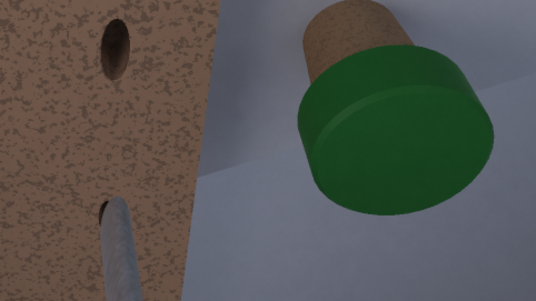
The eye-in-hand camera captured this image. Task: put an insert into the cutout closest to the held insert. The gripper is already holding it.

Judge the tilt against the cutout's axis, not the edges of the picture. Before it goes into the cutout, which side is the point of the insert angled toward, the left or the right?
It's angled toward the left.
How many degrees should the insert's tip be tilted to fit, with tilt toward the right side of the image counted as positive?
3°
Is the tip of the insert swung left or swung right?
It's swung left.
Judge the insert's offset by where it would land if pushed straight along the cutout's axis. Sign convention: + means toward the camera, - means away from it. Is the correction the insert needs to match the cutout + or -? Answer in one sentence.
The correction is +.
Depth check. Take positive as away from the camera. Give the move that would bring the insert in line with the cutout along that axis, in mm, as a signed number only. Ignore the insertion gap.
-10.2
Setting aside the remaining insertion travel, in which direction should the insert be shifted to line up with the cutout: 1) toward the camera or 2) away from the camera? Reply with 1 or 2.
1
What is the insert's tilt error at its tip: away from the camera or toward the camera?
The tip is off by 9° away from the camera.
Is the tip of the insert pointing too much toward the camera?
No
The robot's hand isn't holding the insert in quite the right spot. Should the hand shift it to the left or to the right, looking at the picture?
It should shift it to the right.
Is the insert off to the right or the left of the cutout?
It's off to the left.
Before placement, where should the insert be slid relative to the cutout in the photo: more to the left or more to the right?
It should be slid more to the right.
